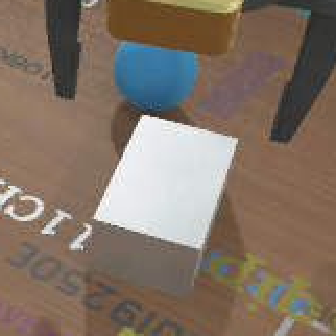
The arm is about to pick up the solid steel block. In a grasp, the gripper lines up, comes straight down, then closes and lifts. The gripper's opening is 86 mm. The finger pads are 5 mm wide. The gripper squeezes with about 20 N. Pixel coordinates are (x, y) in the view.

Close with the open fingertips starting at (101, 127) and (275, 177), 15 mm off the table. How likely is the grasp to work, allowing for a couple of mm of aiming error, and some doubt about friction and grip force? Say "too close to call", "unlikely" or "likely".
too close to call
